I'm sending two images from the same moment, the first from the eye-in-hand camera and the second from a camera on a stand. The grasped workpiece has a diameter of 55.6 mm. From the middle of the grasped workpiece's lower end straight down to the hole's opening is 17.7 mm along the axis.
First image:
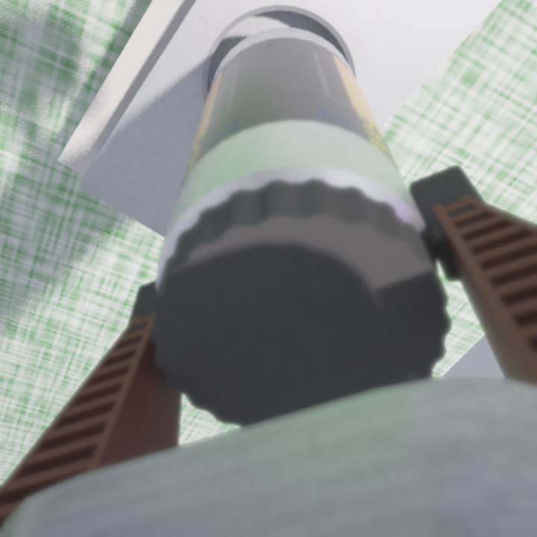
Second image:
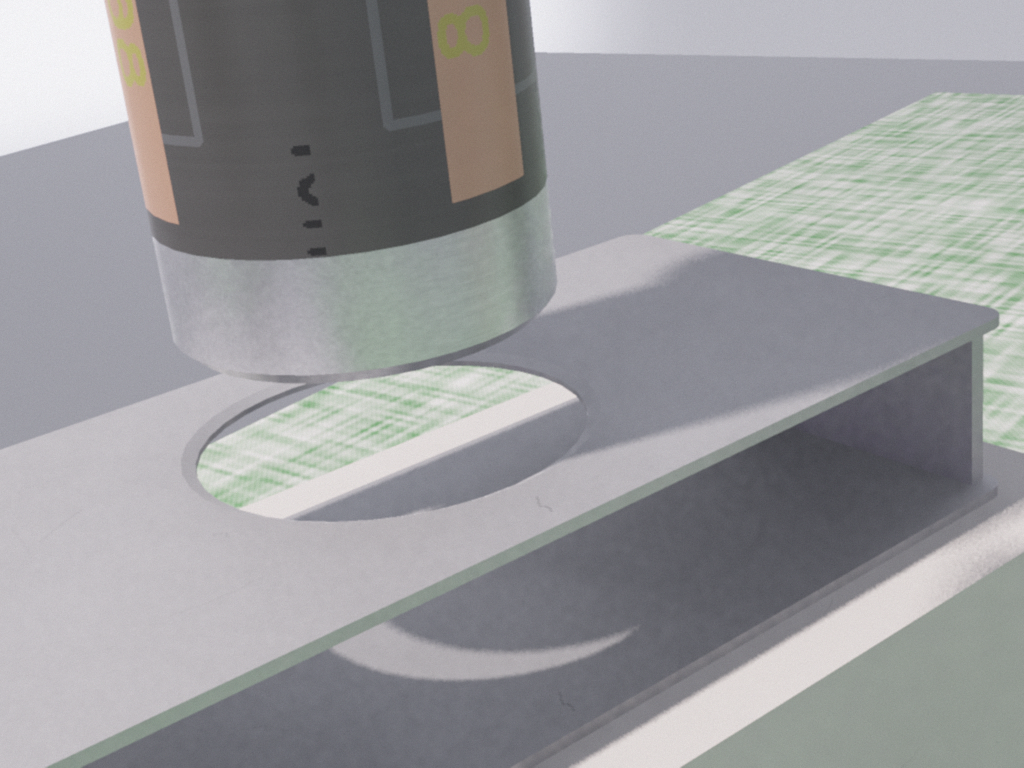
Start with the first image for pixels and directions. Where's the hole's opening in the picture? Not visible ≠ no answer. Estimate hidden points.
[279, 89]

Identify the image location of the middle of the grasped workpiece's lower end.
[283, 105]

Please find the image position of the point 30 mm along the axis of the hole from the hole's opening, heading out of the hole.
[281, 116]

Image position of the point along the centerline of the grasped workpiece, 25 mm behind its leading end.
[285, 130]

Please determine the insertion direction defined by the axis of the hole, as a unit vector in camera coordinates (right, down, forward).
[-0.01, -0.60, 0.80]

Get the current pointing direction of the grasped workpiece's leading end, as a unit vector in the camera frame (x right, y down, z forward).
[0.00, -0.58, 0.81]

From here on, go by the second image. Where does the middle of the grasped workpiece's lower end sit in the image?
[367, 313]

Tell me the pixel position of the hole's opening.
[391, 426]

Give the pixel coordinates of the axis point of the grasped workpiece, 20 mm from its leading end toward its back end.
[347, 179]

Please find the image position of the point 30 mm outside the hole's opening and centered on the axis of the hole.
[362, 232]

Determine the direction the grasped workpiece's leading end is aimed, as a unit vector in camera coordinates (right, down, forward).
[0.10, 0.92, 0.38]

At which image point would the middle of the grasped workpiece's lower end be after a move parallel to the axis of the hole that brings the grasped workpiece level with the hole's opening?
[384, 425]

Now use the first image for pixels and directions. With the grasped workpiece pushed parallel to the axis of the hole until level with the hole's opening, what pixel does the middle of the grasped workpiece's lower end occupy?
[282, 90]

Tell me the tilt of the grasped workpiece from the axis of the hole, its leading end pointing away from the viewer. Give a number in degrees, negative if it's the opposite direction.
1.1

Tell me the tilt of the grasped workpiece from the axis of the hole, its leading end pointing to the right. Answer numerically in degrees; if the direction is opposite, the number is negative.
0.5

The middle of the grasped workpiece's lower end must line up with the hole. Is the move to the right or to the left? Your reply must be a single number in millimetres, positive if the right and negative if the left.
-1.2

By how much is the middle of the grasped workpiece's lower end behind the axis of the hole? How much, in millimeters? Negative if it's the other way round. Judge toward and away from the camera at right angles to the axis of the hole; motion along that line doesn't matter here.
0.5

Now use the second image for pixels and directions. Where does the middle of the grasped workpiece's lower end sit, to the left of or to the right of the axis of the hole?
left

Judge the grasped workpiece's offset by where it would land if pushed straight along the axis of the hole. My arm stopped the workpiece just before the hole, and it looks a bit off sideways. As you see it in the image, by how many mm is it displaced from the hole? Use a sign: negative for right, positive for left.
+1.0 mm

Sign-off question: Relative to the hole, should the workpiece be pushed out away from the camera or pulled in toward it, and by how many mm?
In toward the camera, 0.8 mm

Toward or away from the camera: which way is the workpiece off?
Away from the camera
